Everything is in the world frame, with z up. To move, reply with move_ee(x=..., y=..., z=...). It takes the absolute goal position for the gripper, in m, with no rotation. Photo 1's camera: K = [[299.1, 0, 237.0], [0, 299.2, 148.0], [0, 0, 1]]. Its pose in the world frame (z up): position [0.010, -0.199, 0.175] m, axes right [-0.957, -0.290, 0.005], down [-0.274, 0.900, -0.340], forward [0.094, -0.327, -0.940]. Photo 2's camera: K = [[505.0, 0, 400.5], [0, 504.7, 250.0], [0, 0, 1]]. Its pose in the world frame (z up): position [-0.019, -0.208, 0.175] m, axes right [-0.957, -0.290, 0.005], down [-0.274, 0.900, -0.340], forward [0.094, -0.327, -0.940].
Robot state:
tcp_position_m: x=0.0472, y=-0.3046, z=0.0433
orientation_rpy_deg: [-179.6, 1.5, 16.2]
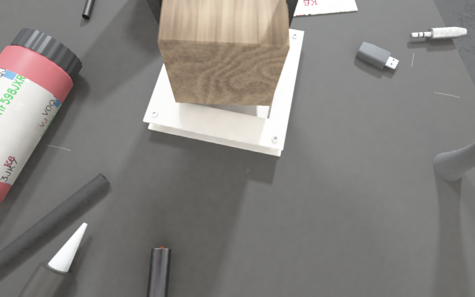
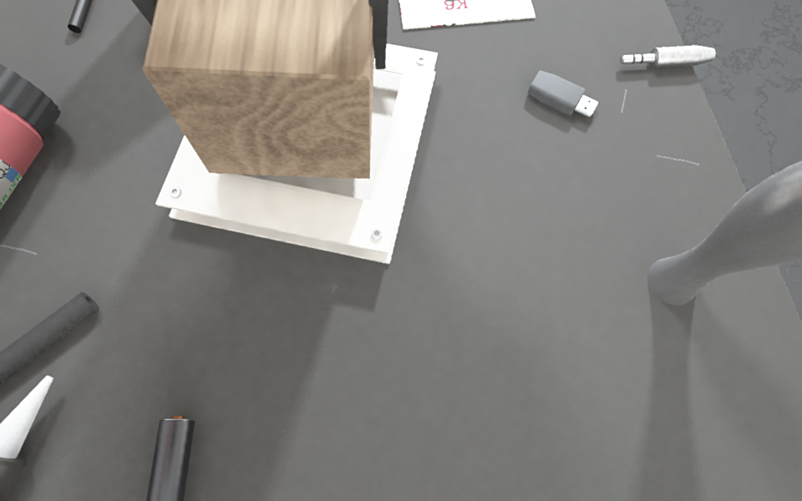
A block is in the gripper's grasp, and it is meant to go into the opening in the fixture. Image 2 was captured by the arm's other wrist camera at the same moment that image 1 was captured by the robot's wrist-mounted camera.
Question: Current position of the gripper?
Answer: x=0.0472, y=-0.3046, z=0.0433

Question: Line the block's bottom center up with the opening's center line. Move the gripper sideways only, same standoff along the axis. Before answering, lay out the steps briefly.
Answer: Now at x=0.0472, y=-0.3046, z=0.0433
Move by x=-0.0057, y=-0.0008, z=0.0000
x: 0.0472 - 0.0057 = 0.0415
y: -0.3046 - 0.0008 = -0.3054
z: 0.0433 + 0.0000 = 0.0433
Answer: move_ee(x=0.0415, y=-0.3054, z=0.0433)
